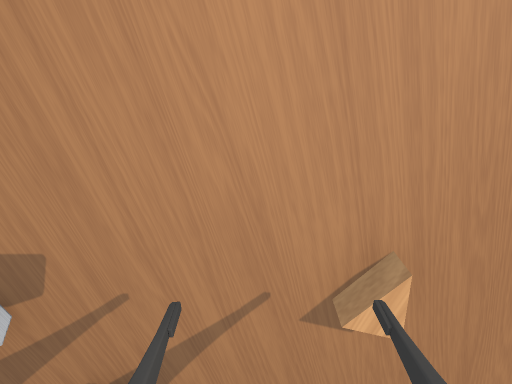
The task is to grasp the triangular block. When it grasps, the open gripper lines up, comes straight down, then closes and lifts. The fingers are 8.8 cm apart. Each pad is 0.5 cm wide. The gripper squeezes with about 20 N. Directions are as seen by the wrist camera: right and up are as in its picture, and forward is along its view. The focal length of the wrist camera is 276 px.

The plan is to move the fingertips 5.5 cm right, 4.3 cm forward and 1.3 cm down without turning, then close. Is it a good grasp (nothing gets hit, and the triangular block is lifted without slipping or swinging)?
Yes.
